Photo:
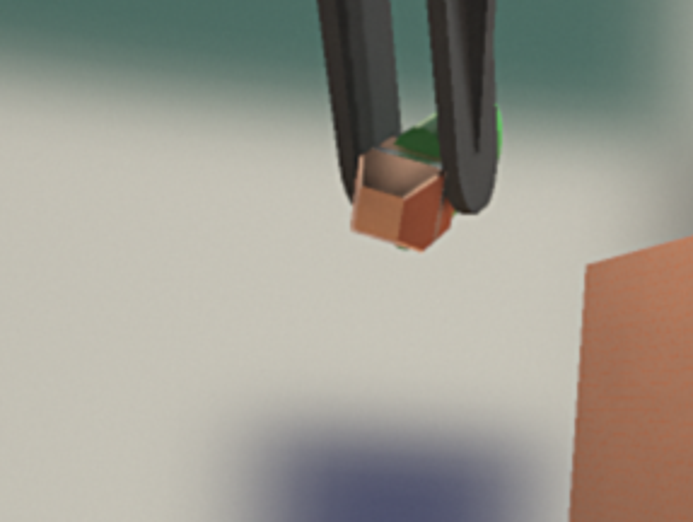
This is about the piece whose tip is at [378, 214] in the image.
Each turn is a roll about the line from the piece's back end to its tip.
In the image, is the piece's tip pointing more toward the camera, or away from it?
Toward
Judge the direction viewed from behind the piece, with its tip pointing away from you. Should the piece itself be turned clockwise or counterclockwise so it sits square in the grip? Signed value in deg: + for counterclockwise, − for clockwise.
-15.3
